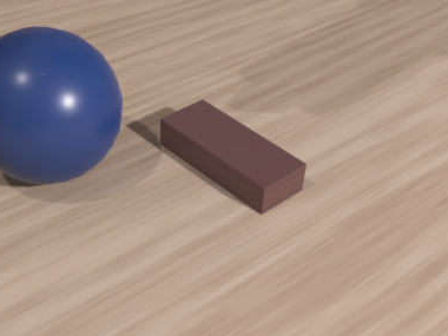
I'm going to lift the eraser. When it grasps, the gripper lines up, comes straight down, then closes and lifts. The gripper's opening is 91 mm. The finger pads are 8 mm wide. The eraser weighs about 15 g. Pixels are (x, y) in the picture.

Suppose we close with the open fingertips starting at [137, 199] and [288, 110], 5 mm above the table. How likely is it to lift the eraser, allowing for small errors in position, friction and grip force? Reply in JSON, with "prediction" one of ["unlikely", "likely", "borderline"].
{"prediction": "likely"}
